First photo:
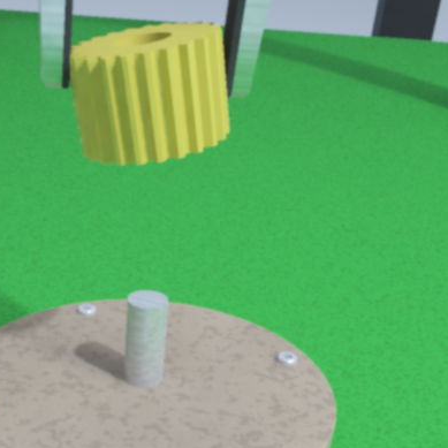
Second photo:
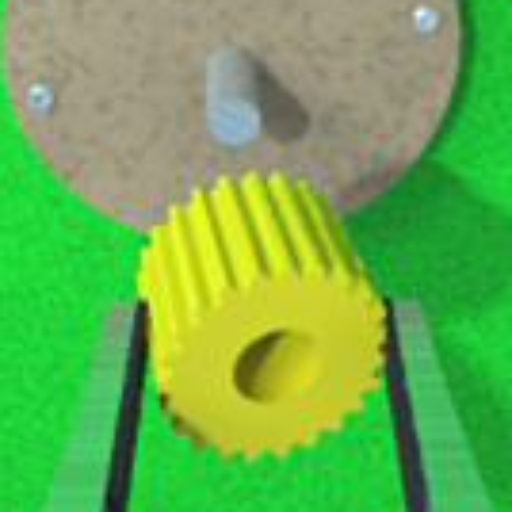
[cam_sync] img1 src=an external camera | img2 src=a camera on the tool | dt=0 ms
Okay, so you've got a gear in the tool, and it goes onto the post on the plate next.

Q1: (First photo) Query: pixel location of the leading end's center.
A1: (155, 140)

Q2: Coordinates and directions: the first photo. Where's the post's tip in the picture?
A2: (147, 299)

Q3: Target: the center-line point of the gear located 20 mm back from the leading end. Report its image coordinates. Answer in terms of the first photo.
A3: (143, 50)

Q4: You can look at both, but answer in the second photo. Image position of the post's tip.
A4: (234, 122)

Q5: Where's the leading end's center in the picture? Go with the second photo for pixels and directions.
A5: (243, 261)

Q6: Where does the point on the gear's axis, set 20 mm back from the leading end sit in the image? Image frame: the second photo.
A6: (273, 353)

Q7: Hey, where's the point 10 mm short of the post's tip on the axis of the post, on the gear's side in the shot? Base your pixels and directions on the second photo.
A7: (235, 150)

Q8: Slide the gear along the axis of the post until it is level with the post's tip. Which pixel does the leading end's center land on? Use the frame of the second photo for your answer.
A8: (236, 123)

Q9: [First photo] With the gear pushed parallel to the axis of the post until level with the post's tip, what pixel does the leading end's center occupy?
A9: (145, 298)

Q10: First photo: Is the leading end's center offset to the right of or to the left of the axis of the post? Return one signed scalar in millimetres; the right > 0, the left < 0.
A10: -0.6
